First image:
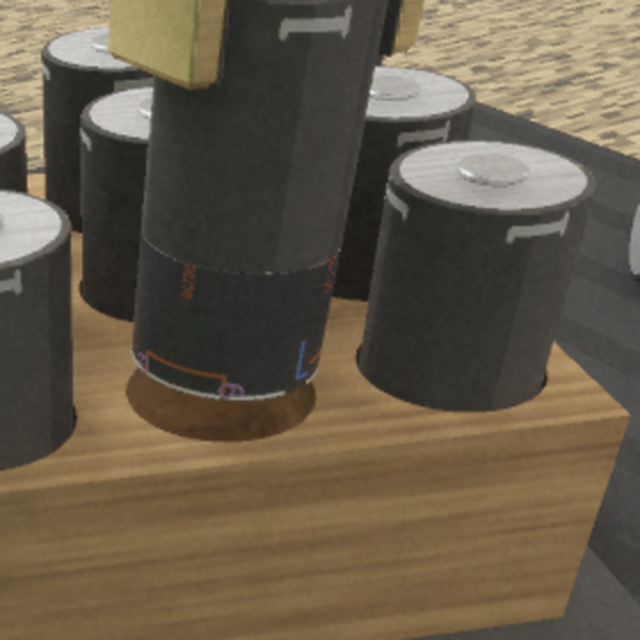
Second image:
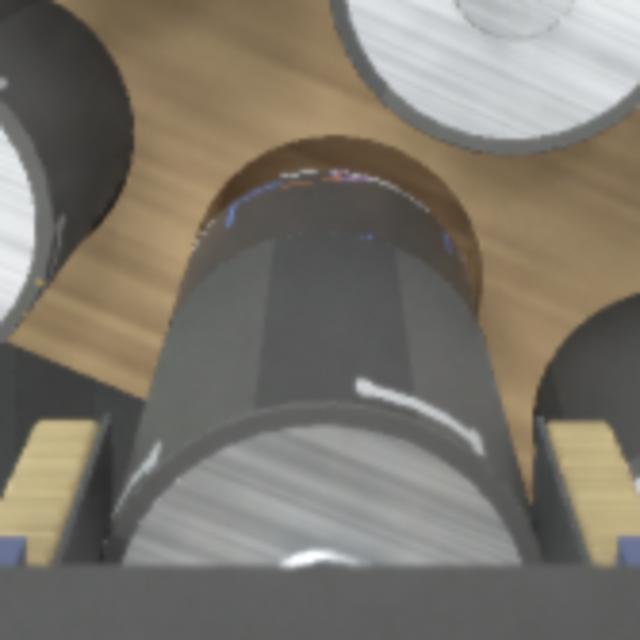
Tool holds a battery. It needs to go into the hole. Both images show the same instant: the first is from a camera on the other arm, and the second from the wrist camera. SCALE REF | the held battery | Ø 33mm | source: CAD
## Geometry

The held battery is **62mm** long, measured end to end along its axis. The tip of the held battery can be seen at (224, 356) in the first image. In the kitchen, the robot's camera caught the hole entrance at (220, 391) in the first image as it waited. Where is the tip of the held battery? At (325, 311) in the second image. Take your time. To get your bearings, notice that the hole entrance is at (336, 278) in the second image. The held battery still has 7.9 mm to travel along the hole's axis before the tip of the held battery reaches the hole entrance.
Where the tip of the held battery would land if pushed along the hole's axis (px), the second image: (329, 288)
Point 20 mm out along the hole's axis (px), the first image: (228, 289)
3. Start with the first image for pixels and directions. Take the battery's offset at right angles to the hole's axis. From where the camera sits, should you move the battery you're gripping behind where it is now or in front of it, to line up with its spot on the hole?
Behind
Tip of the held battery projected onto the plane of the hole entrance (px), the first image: (221, 395)
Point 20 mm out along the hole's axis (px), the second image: (325, 342)
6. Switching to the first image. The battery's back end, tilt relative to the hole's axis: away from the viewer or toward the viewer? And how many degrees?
Away, 2°
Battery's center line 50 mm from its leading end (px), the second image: (323, 540)
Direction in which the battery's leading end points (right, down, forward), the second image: [-0.02, -0.22, 0.98]
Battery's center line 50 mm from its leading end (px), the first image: (264, 55)
